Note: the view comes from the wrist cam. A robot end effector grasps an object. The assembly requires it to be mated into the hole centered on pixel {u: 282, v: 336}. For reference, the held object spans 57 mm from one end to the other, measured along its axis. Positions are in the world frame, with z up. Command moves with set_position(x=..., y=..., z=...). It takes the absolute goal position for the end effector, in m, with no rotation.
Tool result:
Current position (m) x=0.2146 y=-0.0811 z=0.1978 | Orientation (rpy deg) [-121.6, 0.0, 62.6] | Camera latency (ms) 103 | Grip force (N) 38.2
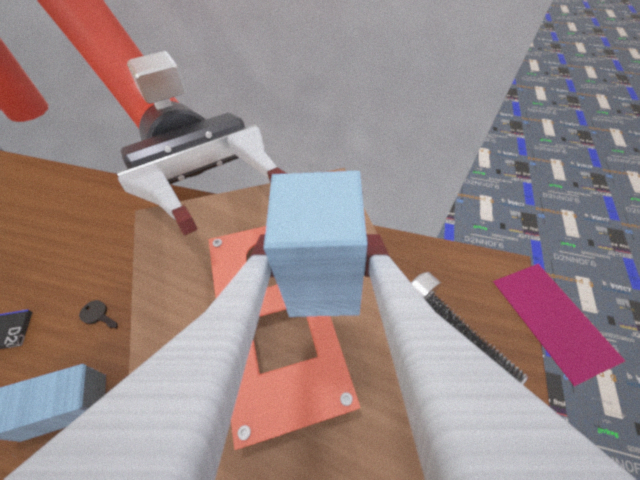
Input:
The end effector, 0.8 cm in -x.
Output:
set_position(x=0.2066, y=-0.0811, z=0.1978)
